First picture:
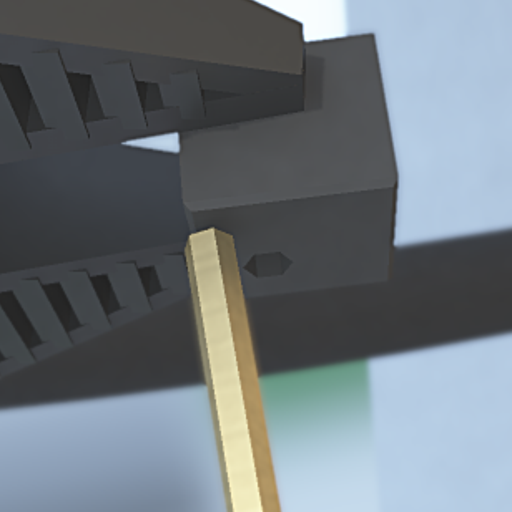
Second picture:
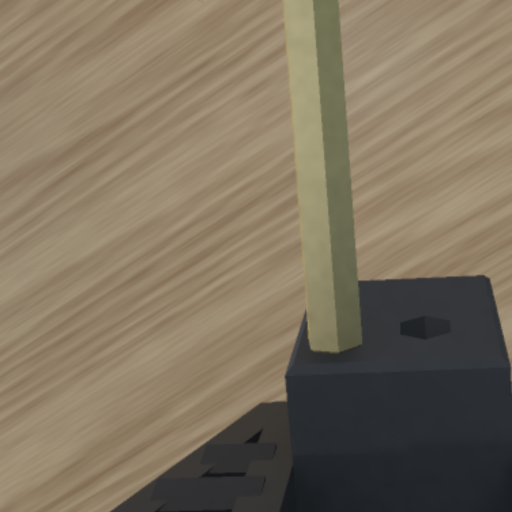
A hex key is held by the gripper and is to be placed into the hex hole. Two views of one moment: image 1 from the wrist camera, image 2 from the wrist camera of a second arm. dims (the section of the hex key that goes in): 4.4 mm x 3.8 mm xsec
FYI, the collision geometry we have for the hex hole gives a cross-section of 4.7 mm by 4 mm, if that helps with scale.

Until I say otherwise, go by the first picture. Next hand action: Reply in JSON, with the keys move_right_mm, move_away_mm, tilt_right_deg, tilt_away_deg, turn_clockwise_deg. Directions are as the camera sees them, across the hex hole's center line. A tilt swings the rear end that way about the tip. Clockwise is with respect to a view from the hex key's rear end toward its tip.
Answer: {"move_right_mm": 5.1, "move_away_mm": 6.4, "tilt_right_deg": -4, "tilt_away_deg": 0, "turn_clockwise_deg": 12}
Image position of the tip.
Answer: (208, 240)
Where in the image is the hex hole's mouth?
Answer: (268, 265)
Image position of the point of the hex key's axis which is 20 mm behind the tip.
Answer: (243, 452)
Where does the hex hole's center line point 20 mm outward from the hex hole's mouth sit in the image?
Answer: (290, 466)
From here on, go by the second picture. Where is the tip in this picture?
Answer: (335, 345)
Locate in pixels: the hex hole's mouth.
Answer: (425, 327)
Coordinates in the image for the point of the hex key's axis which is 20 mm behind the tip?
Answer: (315, 77)
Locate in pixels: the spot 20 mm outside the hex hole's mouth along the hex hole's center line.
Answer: (410, 78)
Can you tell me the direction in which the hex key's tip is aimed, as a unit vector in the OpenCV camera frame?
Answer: [0.07, 0.99, 0.13]
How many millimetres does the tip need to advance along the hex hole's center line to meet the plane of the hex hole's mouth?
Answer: 0.9 mm
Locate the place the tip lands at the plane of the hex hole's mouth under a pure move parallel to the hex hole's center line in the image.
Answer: (336, 357)
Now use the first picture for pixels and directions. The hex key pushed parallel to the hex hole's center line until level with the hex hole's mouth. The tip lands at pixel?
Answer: (207, 231)
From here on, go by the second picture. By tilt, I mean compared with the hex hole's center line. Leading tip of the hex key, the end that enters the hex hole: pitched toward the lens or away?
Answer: Toward the lens
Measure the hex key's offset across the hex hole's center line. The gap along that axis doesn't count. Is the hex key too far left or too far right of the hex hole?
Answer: left
